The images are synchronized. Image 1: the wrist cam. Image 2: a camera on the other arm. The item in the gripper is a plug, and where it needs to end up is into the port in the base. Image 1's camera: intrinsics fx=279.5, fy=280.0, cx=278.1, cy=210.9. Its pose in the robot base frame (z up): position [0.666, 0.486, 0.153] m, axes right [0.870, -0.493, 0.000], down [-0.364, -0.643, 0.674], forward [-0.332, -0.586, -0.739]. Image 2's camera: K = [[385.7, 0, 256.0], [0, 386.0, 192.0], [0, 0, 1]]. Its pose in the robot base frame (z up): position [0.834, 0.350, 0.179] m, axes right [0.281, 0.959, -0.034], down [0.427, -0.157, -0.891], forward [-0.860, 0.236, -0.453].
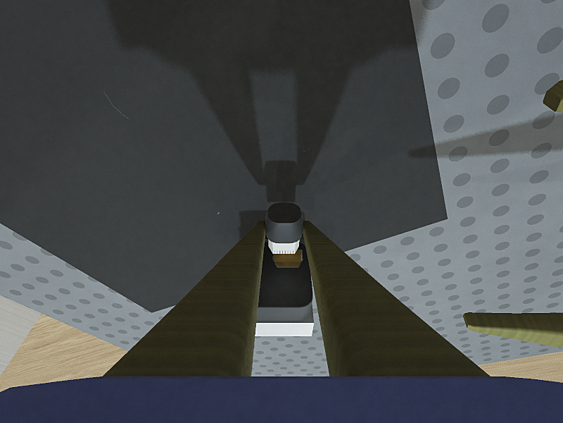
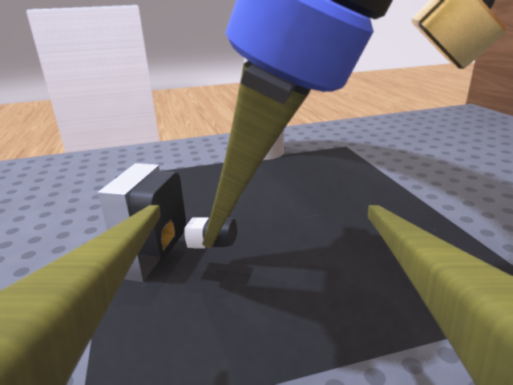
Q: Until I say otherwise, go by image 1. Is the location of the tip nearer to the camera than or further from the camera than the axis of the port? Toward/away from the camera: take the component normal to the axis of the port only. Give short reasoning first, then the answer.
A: Image 1: tip at [283, 244], port at [287, 258]
Image 2: tip at [190, 231], port at [167, 233]
Let g be the gap along the axis, d the offset away from image 1's camera, and s the offset to the right in image 1
s ≈ -3.0 mm
In image 1 it looks 8.4 mm out along the axis: 0.62 g + 0.79 d + 0.01 s = 8.4
In image 2 it looks 15.1 mm out along the axis: 0.91 g + 0.23 d - 0.35 s = 15.1
Solving: g = 15.9 mm, d = -1.8 mm
Final answer: nearer

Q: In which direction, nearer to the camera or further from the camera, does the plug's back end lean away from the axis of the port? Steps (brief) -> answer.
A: If it were straight, the plug would be seen about 41° from end-on
It's seen about 35° from end-on
Its back end leans 41 - 35 = 6° nearer to the camera, so its tip points further from the camera
Final answer: nearer

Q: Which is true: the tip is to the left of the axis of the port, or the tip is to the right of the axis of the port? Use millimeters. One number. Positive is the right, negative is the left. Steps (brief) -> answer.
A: Tip at [283, 244], port at [287, 258]
Gap along the axis ≈ 16.0 mm
Pushed straight in, it lands at [283, 260]
Its miss has a component of 4.3 px to the left
Scale that way ≈ 1.46 px/mm
Offset = 4.3 / 1.46 = 2.9 mm
Final answer: -2.9
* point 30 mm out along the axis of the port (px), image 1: [288, 227]
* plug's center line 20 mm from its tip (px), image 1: [284, 225]
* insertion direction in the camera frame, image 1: [0.00, 0.74, 0.67]
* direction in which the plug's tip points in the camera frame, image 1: [0.00, 0.67, 0.75]
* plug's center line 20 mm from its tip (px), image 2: [217, 231]
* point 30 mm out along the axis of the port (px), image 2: [208, 238]
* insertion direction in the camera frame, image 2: [-0.97, -0.07, 0.22]
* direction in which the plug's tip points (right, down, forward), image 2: [-0.96, 0.02, 0.26]
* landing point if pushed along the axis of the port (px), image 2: [169, 229]
